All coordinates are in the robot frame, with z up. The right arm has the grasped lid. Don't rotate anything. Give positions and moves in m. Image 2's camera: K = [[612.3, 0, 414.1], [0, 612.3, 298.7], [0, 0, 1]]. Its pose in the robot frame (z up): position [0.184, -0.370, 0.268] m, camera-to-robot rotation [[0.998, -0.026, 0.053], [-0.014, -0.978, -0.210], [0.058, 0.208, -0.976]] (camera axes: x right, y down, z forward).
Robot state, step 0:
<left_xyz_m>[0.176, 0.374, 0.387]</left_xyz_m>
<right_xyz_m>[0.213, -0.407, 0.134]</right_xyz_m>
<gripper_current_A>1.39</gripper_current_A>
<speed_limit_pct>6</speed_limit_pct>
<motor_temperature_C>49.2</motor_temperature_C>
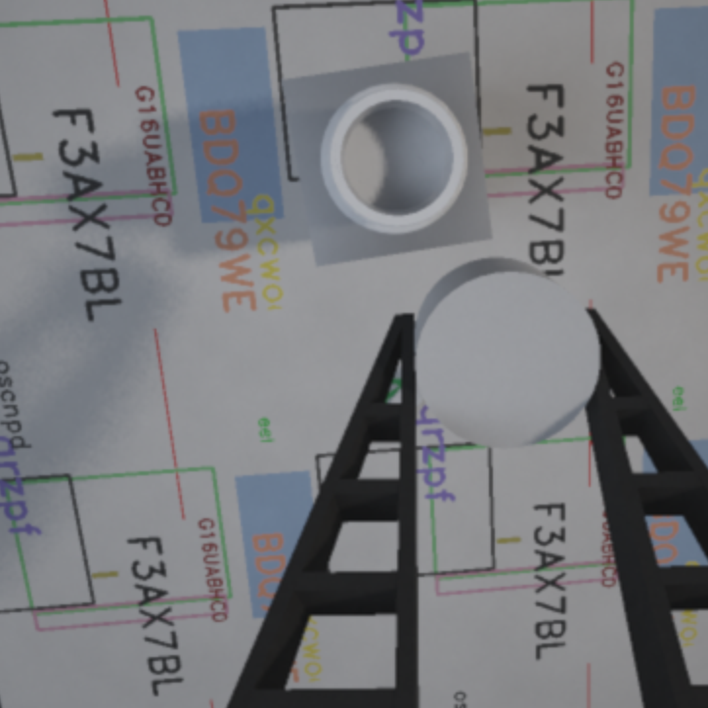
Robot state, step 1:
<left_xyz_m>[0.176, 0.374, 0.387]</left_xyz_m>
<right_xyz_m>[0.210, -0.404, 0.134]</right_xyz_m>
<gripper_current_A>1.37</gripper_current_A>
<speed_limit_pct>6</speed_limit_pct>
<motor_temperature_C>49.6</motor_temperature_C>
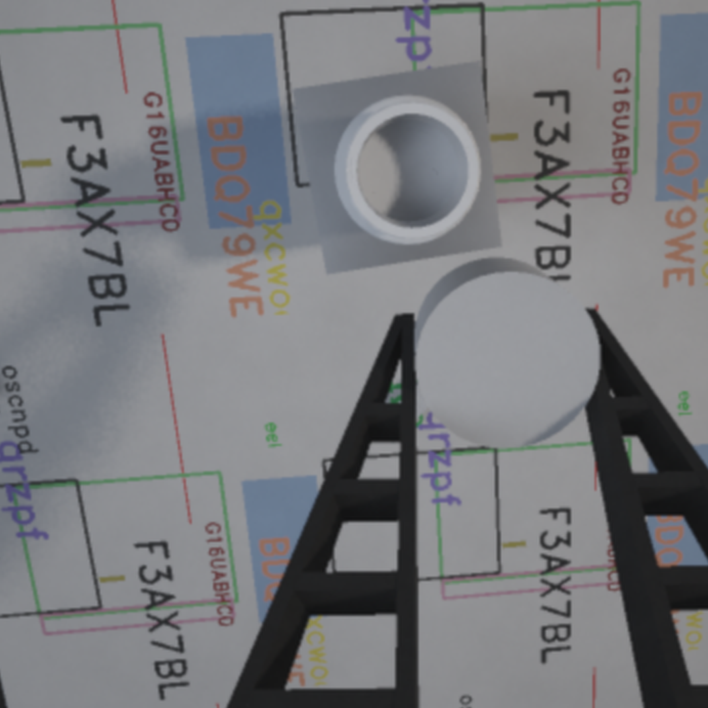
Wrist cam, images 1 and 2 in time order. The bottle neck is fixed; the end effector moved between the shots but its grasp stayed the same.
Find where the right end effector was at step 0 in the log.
[0.213, -0.407, 0.134]
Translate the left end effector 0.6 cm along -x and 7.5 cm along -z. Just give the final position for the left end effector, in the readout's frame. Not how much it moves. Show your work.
Now at [0.176, 0.374, 0.387]
Move by [-0.006, 0.000, -0.075]
x: 0.176 - 0.006 = 0.170
y: 0.374 + 0.000 = 0.374
z: 0.387 - 0.075 = 0.312
=> [0.170, 0.374, 0.312]
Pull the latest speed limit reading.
6%
